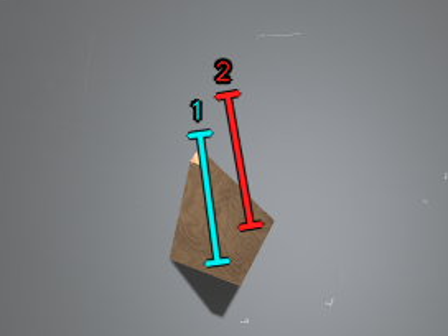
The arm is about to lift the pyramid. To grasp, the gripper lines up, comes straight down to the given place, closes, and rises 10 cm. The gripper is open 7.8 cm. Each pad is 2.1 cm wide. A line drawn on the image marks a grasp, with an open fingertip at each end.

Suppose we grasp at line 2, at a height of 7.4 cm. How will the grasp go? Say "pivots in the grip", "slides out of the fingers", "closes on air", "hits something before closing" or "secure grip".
closes on air
